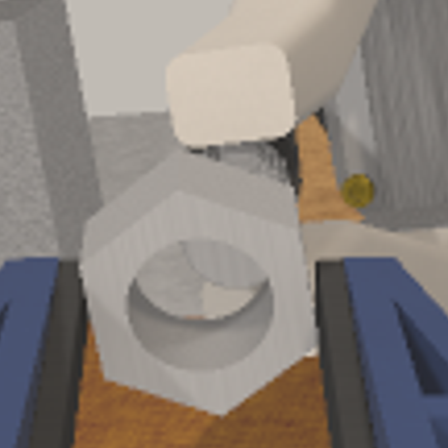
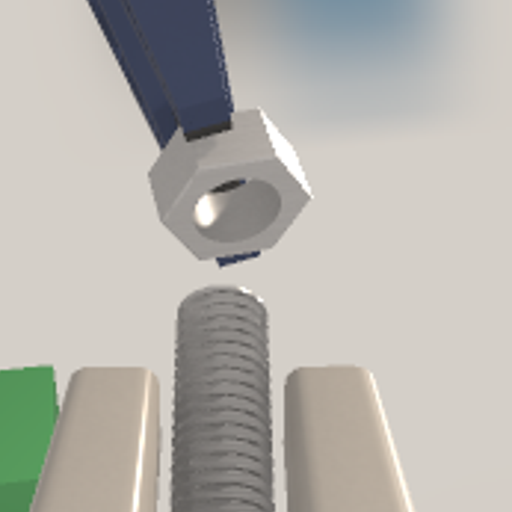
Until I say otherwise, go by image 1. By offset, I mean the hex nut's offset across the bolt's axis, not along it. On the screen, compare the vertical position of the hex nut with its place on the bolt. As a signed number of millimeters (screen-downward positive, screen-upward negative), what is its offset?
-1.5 mm
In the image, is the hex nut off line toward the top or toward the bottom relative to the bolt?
Toward the top
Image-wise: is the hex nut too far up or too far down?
Too far up
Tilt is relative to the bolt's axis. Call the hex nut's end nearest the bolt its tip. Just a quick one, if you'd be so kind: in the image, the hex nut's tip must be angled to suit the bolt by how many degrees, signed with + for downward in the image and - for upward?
+12.8°
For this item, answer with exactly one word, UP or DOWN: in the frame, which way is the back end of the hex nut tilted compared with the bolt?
DOWN
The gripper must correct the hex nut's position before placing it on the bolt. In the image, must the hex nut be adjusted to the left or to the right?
To the right
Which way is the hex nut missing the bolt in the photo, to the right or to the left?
It's missing it to the left.
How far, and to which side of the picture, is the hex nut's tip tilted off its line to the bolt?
2.0° to the left
